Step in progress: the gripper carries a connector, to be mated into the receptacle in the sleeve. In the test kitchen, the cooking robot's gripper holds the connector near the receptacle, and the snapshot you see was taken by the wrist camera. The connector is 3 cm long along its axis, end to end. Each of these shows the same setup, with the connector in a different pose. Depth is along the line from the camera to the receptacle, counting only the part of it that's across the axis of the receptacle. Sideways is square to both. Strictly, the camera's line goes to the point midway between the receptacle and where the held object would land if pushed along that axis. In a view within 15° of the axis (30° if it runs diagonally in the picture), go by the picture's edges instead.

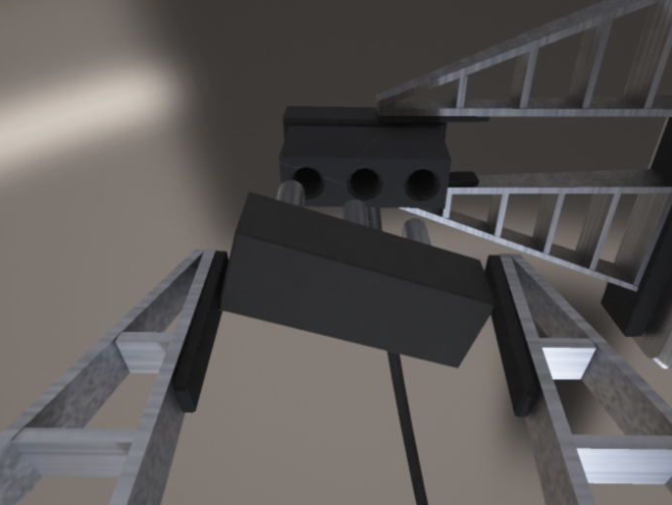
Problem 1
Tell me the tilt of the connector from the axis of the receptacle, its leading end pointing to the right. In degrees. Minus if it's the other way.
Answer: -2
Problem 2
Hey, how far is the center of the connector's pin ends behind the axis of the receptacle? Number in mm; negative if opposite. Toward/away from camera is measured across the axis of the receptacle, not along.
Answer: -1
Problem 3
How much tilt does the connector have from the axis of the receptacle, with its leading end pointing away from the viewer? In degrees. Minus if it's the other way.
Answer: 1
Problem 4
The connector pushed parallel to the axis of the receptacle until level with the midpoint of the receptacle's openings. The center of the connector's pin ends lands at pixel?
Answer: [355, 180]
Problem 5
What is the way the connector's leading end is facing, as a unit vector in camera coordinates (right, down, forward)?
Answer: [-0.03, -0.60, 0.80]

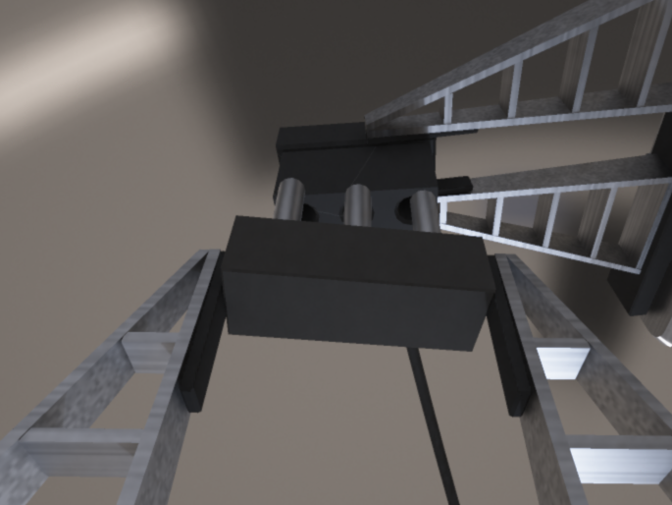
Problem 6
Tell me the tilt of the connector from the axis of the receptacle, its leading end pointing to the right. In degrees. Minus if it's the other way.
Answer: 0
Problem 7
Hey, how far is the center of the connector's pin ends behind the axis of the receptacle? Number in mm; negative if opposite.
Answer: -13
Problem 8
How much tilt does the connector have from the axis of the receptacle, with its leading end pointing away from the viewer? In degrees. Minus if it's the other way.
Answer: 0
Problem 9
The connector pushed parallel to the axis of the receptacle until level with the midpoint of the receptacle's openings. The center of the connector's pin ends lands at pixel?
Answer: [358, 160]
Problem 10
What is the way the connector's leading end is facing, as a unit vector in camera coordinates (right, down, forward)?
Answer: [0.01, -0.71, 0.70]

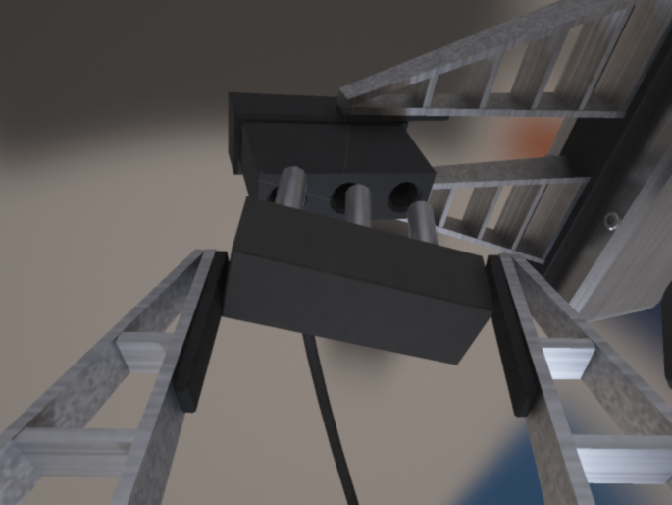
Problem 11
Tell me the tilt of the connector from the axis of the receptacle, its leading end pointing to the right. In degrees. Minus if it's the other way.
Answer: 15
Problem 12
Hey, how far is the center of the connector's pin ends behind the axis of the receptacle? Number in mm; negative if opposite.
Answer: -3
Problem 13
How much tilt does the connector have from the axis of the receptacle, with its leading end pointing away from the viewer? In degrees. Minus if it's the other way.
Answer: 9
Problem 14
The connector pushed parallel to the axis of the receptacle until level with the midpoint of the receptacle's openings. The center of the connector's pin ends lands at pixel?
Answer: [351, 181]
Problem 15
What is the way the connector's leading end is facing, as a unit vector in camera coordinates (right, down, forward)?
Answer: [0.01, -0.71, 0.70]

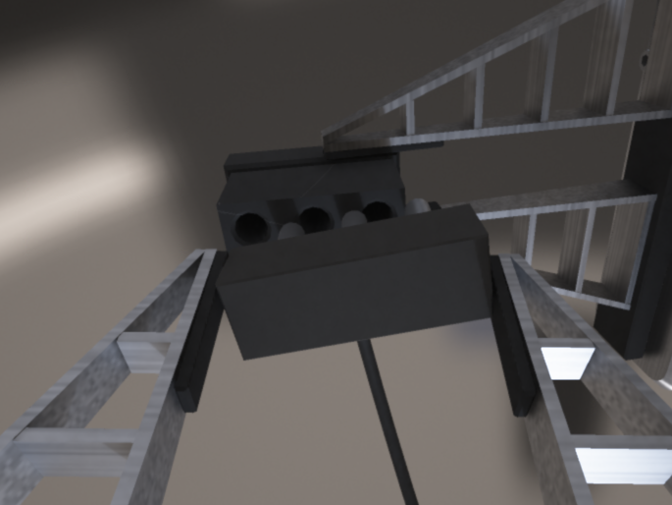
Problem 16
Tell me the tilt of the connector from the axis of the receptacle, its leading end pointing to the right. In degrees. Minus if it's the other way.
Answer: 2
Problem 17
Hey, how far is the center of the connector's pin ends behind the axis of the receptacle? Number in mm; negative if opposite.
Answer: 0
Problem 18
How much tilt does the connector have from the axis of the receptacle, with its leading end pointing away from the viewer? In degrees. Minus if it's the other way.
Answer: 2
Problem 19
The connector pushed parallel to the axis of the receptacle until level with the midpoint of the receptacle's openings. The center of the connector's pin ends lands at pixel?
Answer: [354, 221]
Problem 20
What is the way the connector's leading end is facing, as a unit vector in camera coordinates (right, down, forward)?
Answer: [-0.03, -0.51, 0.86]

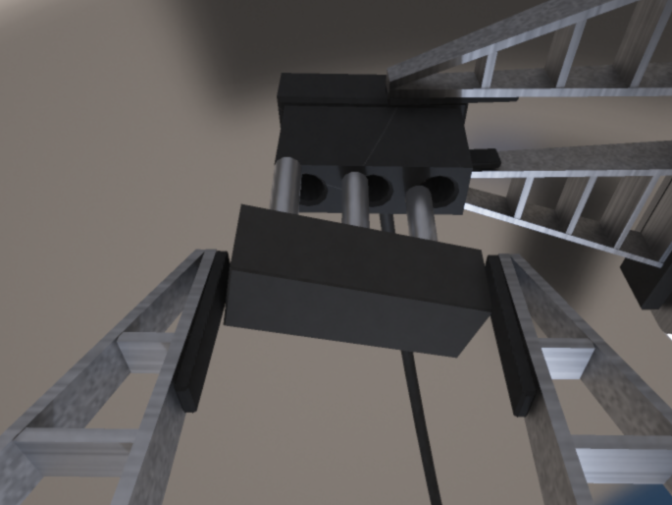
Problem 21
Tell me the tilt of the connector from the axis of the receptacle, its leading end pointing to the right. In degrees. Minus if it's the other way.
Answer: -1
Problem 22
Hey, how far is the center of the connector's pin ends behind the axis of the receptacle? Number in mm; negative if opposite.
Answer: -2
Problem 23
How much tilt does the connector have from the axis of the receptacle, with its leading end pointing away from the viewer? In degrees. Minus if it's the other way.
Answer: -1
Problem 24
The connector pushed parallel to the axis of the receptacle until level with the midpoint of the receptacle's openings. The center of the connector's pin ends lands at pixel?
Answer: [354, 180]
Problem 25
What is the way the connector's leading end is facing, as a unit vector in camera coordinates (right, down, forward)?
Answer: [-0.02, -0.79, 0.61]

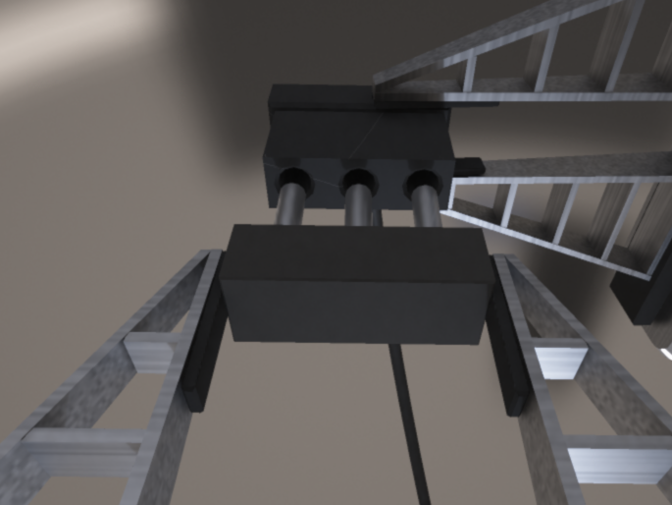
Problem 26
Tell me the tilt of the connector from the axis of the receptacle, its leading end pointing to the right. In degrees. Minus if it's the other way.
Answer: 0
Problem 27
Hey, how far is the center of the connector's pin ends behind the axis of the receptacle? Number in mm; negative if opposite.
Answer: 0
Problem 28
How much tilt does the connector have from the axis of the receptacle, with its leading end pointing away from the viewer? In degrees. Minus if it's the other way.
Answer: 0
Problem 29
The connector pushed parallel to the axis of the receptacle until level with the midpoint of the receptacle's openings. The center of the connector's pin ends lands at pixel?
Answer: [358, 185]
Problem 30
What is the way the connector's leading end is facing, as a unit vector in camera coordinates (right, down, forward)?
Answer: [0.01, -0.71, 0.70]

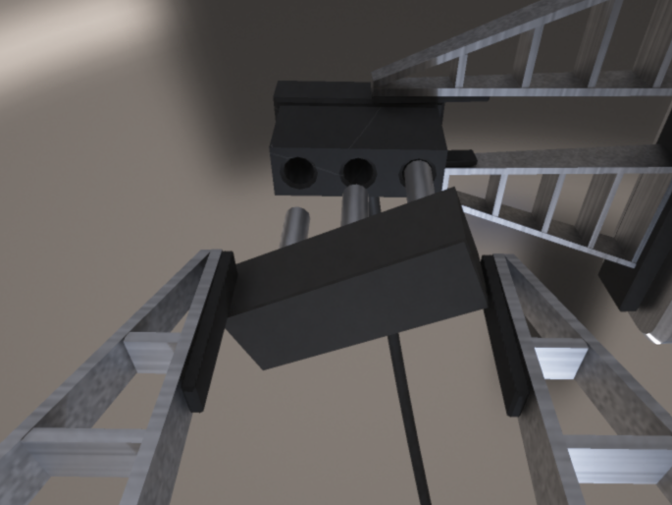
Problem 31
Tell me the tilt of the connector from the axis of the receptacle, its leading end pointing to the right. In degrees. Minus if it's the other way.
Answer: 1
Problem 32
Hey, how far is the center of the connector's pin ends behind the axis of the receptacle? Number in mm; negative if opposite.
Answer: -2
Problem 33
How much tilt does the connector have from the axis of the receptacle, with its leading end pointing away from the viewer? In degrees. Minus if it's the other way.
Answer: 0
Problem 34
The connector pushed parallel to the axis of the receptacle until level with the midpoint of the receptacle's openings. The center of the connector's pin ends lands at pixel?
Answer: [356, 163]
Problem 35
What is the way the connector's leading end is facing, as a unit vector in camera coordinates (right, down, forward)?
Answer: [0.02, -0.71, 0.71]

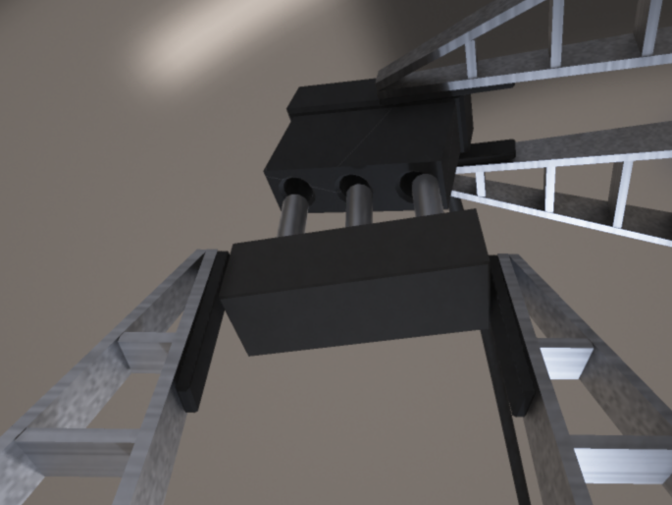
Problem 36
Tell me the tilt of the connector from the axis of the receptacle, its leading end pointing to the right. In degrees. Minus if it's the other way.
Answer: -11
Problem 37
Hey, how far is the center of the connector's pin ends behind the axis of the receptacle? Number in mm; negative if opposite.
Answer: -3
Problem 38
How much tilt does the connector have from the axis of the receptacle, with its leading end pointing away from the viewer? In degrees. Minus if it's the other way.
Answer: 11
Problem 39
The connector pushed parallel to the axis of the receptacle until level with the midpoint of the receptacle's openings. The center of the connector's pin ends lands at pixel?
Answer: [364, 182]
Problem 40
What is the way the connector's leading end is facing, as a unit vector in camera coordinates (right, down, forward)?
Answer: [0.01, -0.71, 0.70]
